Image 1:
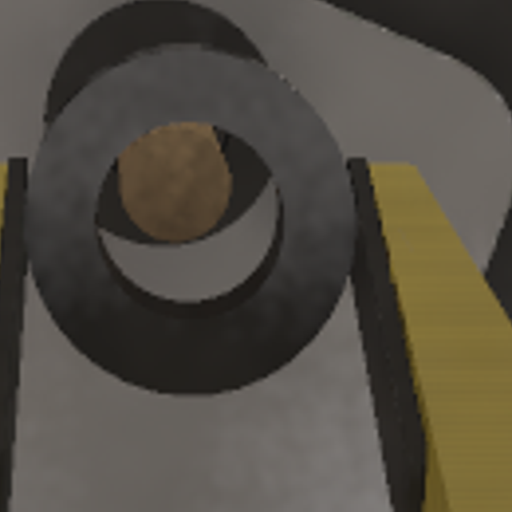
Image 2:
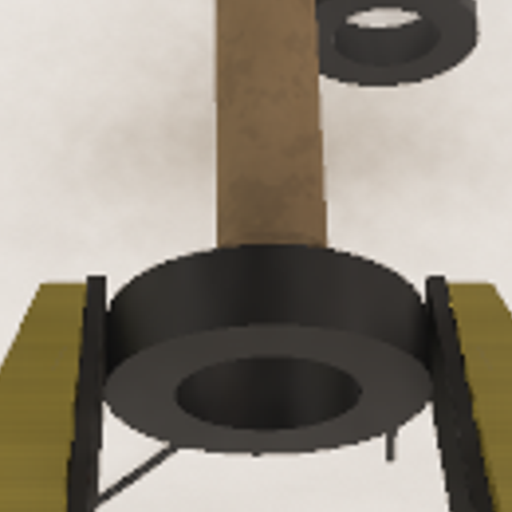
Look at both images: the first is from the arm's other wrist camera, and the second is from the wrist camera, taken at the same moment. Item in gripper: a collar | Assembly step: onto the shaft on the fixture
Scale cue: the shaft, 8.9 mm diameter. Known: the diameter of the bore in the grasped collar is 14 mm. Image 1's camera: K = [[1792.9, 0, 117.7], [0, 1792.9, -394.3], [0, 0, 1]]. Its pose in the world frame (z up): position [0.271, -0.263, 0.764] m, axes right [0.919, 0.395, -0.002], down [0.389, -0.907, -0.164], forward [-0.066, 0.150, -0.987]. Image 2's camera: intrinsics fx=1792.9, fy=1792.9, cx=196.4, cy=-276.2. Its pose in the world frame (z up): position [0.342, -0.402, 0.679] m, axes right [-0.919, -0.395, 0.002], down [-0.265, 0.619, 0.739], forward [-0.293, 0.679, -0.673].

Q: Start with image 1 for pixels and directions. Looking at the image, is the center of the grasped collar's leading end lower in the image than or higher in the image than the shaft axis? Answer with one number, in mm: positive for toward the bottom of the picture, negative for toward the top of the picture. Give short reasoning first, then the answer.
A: Leading end at [187, 206], shaft at [175, 184]
Gap along the axis ≈ 5.3 mm
Pushed straight on, it lands at [184, 195]
Its miss has a component of 11.3 px toward the bottom of the picture
Scale that way ≈ 12.98 px/mm
Offset = 11.3 / 12.98 = 0.9 mm
=> 0.9
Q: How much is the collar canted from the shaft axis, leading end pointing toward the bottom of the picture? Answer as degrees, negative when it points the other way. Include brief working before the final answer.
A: Leading end at [187, 206]
10 mm back along its center line: [191, 229]
If it were straight, that would be at [192, 229]
The difference has a component of 0.0 px toward the top of the picture
At about 14.56 px/mm, that's 0.0 / 14.56 = 0.0 mm
Its rear end leans asin(0.0 / 10) = 0° that way
=> 0
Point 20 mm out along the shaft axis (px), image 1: [183, 228]
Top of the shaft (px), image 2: [272, 255]
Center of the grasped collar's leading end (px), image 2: [265, 314]
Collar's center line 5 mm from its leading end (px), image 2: [267, 378]
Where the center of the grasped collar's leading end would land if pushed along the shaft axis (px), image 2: [263, 250]
